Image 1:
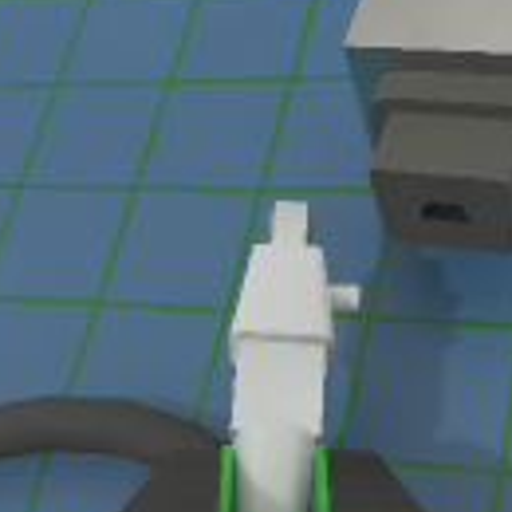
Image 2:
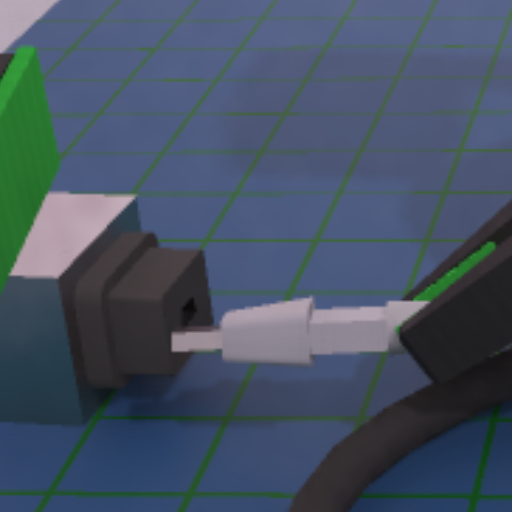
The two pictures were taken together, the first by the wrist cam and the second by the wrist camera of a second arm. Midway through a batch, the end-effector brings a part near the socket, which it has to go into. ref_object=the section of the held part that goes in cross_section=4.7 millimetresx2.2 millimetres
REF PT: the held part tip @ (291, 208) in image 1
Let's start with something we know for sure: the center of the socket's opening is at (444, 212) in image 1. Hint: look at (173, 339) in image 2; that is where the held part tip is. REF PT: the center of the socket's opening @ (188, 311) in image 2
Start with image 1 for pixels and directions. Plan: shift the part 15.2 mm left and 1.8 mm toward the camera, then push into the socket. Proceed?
Not yet. That move goes the wrong way. Tilt the part's tail end 14° left and 4° away from the camera, pivoting on its tip. Twist it 17° counterclockwise, as seen from its tail end. Shift the part 15.2 mm right and 1.8 mm toward the camera. Then slide it straight in.
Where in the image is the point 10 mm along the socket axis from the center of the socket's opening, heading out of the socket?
(417, 293)
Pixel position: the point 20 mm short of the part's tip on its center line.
(279, 378)
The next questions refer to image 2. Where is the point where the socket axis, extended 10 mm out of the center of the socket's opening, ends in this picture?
(260, 315)
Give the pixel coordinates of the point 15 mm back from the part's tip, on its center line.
(295, 332)
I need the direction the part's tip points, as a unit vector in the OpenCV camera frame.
[-0.99, 0.04, -0.09]
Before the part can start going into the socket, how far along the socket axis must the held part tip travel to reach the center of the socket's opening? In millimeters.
4.5 mm
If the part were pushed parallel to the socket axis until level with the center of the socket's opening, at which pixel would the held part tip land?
(139, 337)
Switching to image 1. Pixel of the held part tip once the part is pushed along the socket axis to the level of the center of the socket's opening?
(304, 173)
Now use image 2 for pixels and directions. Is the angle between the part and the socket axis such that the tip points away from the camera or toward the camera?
toward
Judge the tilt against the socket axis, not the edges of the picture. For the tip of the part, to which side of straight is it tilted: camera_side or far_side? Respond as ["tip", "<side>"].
["tip", "camera_side"]
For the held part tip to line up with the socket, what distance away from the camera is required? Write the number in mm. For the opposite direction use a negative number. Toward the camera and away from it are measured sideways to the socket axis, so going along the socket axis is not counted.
14.9
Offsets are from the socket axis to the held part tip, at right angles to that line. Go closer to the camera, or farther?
Farther.
